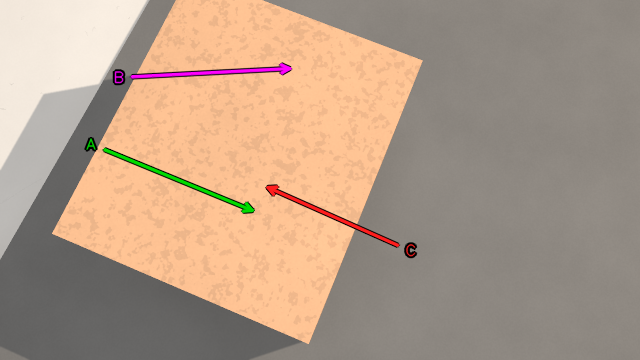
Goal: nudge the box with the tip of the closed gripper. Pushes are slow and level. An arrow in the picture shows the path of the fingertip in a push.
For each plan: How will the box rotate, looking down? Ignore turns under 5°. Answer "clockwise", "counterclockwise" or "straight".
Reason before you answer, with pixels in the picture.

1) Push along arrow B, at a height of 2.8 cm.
Center of mass: (255, 170)
Path: (132, 76) to (289, 68)
Looking along the push, its line passes 4.7 cm left of the center of mass.
Pushing on the left turns it clockwise.
Answer: clockwise
